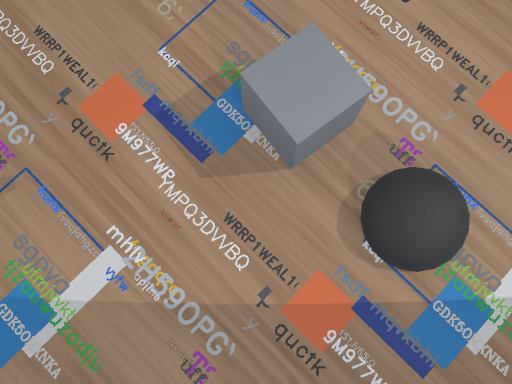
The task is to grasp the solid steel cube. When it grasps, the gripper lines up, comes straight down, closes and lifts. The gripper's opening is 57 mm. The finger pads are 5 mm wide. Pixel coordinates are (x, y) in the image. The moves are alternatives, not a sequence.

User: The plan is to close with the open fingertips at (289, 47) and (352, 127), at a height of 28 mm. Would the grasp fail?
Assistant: No.

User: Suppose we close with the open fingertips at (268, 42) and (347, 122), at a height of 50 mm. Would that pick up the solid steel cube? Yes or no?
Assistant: No

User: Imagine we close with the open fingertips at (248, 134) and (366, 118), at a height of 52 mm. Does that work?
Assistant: No.

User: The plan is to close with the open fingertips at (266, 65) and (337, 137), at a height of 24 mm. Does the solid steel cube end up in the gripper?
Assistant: Yes.

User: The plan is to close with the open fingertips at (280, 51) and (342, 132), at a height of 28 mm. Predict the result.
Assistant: It's held firmly, and lifts cleanly.

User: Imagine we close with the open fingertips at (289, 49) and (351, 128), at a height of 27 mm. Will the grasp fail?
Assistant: No.

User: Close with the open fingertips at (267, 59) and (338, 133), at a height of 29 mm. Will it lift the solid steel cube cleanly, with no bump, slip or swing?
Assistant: Yes

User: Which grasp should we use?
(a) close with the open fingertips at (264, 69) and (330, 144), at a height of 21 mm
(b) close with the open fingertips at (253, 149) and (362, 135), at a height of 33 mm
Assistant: (a)
